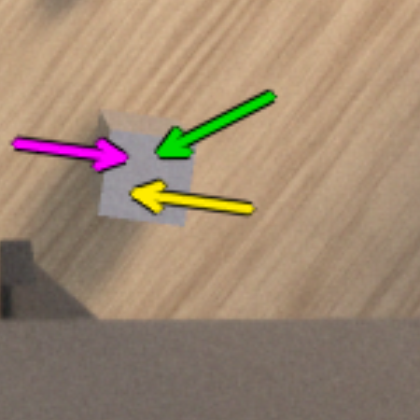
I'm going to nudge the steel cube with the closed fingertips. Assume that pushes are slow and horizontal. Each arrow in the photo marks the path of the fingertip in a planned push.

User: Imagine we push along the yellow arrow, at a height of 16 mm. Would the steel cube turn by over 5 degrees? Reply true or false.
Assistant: true
